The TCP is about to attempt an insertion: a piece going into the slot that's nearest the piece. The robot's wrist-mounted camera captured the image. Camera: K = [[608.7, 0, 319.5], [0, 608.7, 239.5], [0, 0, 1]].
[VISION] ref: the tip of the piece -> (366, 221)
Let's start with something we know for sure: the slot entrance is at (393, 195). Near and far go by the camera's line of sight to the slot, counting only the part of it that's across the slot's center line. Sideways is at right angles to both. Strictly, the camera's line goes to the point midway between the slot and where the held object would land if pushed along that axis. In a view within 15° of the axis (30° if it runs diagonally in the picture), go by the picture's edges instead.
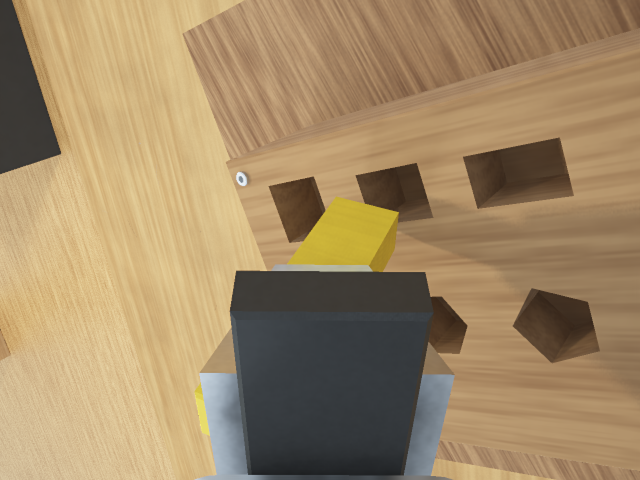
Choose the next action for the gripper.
Tilt the piece's rear end 14.8° toward the top of the picture and 3.2° away from the viewer, pivoting on its tip. Roll it 29.2° anticlockwise, as seen from its rear end. Move the piece 1.4 mm toward the top of the picture and 4.7 mm toward the viewer. Then guide it straight in.
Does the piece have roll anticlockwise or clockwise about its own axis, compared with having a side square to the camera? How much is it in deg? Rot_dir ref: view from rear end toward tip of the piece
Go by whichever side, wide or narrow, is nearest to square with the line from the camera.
Anticlockwise, 21.7°
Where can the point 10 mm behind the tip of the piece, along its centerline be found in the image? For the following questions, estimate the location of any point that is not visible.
(350, 247)
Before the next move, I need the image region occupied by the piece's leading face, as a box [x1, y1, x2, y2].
[338, 197, 396, 245]
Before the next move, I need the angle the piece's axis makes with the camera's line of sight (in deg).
40.1°
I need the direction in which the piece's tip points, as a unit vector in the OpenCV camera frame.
[0.40, -0.57, 0.72]
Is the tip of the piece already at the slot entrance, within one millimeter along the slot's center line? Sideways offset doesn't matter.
No
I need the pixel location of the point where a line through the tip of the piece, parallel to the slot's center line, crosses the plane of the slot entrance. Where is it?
(383, 210)
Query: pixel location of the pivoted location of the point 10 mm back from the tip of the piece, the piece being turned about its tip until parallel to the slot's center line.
(341, 239)
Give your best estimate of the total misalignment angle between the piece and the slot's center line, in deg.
15.2°
